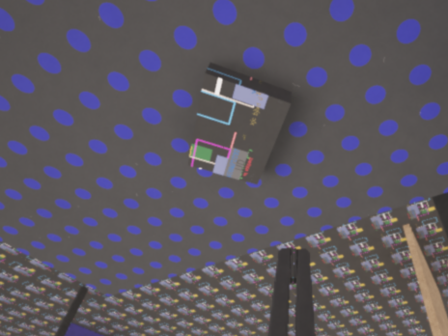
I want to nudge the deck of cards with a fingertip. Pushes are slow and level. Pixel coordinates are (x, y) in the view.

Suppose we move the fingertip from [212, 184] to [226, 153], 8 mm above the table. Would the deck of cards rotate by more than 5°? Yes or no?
No
